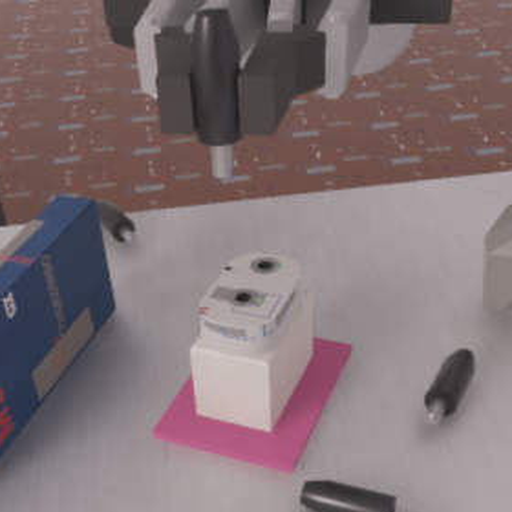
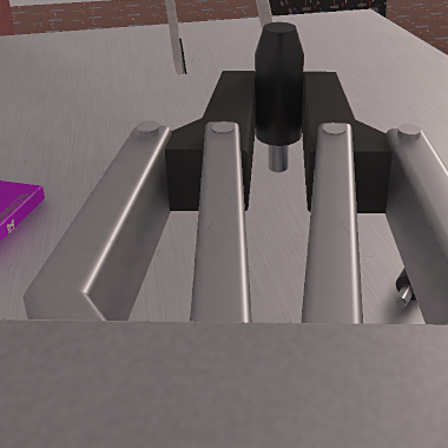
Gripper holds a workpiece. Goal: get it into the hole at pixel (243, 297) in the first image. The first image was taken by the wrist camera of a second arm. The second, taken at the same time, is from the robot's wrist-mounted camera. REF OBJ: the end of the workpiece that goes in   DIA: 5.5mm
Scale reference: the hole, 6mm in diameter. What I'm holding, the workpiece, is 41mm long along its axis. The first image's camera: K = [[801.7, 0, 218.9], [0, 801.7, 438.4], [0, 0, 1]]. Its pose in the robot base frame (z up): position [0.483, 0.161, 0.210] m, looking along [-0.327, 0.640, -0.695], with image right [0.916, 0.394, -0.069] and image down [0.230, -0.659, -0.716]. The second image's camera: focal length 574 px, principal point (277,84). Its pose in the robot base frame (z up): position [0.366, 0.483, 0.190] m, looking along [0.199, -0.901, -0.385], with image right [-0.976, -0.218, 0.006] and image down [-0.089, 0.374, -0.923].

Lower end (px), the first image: (223,176)
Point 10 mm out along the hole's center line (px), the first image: (241,273)
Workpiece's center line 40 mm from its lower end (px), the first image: (212,17)
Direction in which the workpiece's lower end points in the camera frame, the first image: [0.07, 0.73, 0.68]
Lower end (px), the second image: (278,169)
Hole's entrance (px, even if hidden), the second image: (283,411)
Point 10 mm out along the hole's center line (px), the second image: (284,384)
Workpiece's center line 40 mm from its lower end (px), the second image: (279,31)
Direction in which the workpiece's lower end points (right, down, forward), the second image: [-0.01, 0.91, 0.41]
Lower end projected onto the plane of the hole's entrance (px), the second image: (276,331)
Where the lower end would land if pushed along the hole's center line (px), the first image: (235,346)

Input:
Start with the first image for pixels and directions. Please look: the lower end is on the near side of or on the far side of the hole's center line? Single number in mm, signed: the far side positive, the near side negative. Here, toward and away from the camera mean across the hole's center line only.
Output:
-27.6

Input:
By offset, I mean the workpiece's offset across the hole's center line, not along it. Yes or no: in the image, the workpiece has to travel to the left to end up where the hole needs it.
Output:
No

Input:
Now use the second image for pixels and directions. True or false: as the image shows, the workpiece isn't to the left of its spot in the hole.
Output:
False
